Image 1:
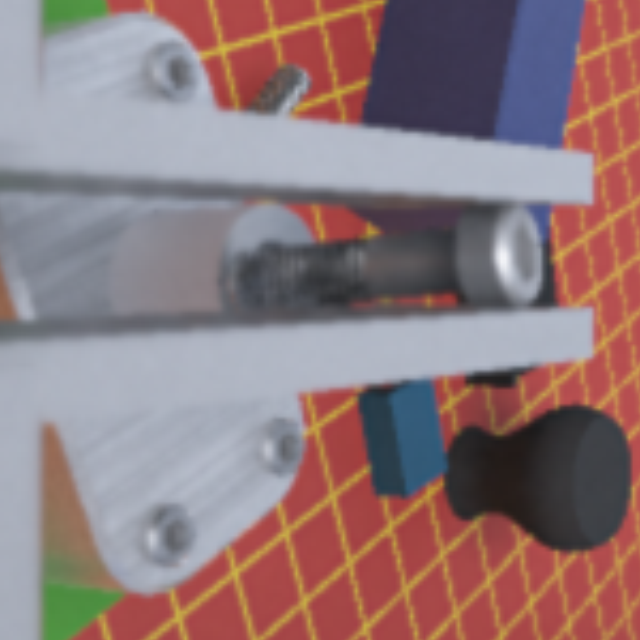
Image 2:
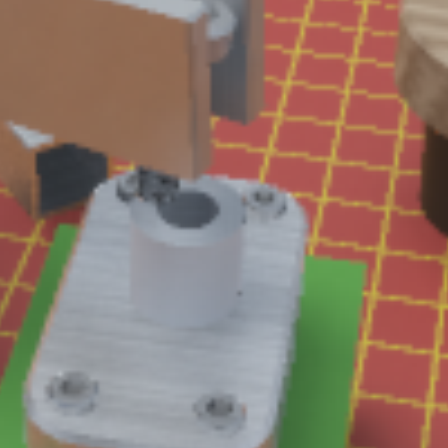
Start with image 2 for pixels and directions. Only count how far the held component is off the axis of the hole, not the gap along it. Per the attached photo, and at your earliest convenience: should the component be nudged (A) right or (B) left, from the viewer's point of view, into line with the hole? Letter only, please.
A

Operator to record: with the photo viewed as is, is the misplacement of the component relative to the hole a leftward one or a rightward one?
Leftward

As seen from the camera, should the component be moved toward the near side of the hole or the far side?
near

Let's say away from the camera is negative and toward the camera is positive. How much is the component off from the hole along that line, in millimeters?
-2.1 mm

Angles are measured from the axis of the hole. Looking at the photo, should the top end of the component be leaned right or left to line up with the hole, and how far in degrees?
Left, 10.1°

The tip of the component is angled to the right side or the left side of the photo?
It is angled to the left side.

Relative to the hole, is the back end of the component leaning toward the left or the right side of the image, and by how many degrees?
Toward the right side, 10.1 degrees
